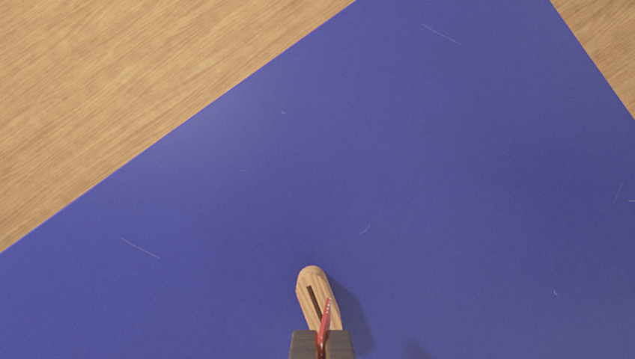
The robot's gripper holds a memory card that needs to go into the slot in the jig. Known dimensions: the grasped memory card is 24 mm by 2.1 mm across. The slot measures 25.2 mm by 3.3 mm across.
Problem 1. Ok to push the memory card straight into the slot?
Not yet. Tilt the memory card's rear end 9° right and 2° closer to the camera, pivoting on its leading end. Roll it 21° counterclockwise, as seen from its rear end. Move the memory card 7.3 mm left and 2.3 mm farther from the camera. Then push it straight in.
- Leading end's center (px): (328, 319)
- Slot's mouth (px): (315, 304)
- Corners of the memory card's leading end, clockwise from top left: (326, 297), (330, 297), (330, 340), (326, 340)
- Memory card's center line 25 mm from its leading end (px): (322, 352)
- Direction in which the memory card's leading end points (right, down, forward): [0.16, -0.05, 0.99]
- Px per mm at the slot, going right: 1.6
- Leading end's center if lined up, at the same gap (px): (315, 323)
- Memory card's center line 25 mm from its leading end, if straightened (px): (331, 350)
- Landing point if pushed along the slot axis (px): (327, 300)
